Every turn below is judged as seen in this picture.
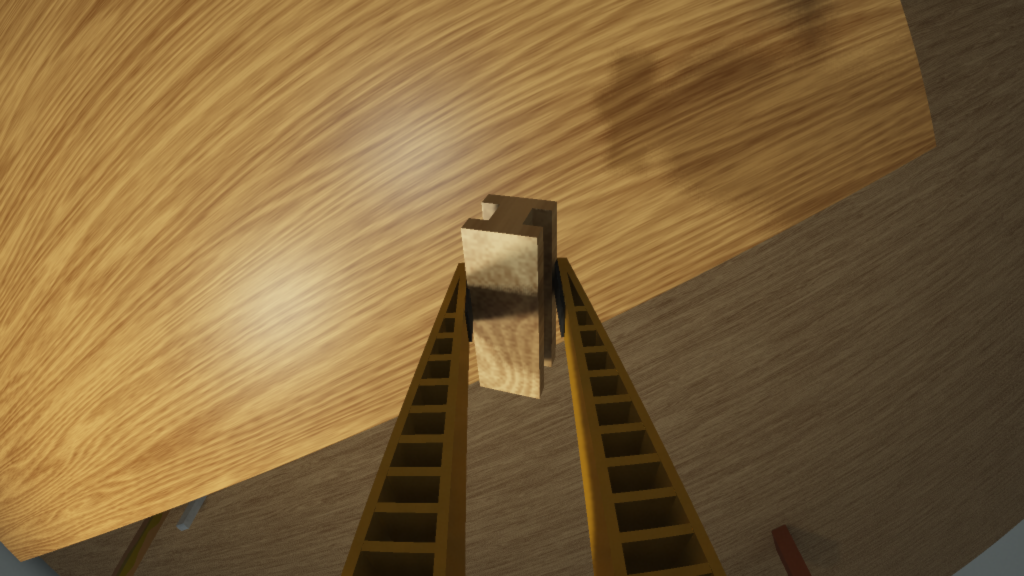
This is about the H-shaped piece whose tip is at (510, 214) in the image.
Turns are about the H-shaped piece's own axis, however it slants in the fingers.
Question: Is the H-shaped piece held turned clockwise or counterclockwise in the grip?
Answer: clockwise

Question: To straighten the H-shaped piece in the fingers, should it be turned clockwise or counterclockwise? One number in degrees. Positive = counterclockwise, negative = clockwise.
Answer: 19.8
